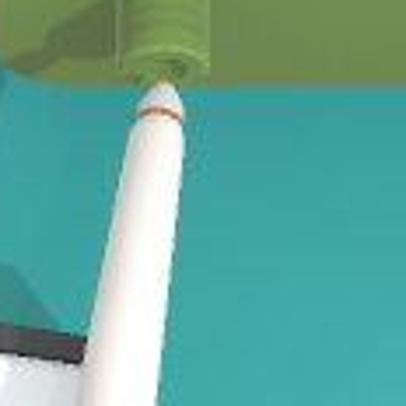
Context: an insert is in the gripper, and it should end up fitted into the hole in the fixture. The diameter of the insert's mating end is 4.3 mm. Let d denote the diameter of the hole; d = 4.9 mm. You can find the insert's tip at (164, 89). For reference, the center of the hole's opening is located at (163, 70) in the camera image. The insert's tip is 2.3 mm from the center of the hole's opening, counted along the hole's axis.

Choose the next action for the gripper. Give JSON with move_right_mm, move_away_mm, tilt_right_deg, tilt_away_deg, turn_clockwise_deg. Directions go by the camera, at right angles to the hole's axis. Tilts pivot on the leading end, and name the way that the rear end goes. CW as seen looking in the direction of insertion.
{"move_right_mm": -0.1, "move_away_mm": 1.1, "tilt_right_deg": 8, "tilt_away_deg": 10, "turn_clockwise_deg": 0}
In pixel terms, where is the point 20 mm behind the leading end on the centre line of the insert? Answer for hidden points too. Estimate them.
(134, 281)
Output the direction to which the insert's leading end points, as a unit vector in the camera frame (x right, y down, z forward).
[0.15, -0.93, 0.33]
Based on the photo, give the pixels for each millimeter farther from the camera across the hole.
4.8
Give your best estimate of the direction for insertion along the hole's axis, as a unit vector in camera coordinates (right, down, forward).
[0.00, -0.98, 0.18]
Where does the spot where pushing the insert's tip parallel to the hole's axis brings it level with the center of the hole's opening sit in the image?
(164, 65)
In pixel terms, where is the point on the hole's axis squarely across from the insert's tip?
(163, 94)
